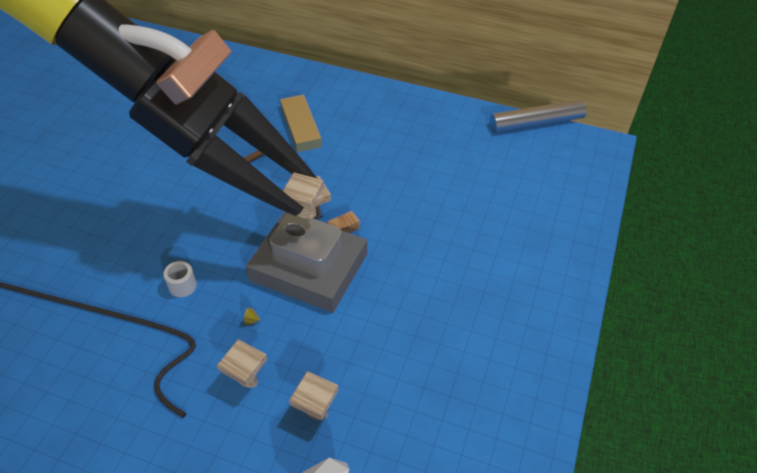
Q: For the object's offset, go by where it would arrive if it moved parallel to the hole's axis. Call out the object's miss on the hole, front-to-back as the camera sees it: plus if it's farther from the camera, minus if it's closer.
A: +5.8 mm

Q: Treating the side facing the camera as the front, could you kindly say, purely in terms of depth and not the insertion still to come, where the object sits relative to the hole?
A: Behind it

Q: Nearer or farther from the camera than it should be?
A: farther

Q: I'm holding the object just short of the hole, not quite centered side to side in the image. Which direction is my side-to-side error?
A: Rightward.

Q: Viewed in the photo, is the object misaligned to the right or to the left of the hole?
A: Right
